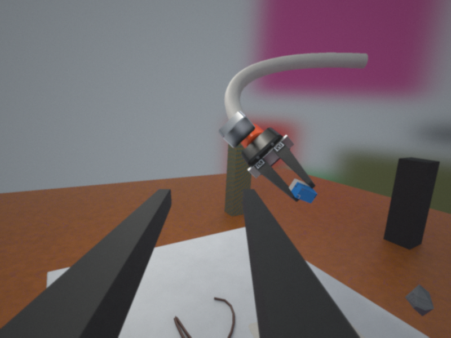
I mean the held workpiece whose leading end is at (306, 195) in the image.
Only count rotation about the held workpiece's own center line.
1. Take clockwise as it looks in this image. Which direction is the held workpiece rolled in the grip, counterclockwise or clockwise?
Counterclockwise
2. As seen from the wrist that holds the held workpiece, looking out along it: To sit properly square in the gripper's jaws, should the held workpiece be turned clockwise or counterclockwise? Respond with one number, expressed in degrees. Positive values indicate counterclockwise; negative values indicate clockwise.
22
